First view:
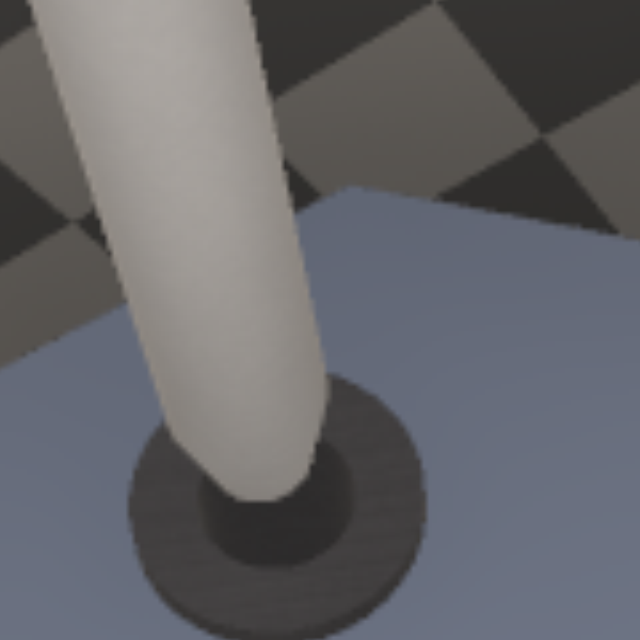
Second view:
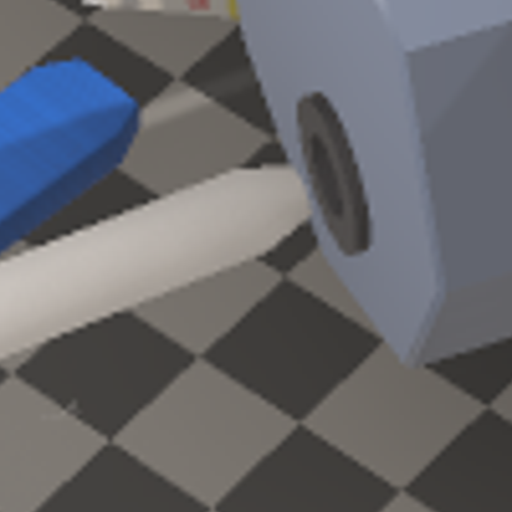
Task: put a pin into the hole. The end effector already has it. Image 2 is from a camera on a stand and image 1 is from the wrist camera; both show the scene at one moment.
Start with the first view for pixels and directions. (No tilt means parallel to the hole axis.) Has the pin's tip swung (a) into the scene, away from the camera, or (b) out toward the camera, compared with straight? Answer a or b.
b
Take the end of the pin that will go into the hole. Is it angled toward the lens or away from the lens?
Toward the lens
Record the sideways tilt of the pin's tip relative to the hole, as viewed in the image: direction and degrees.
Right, 4°
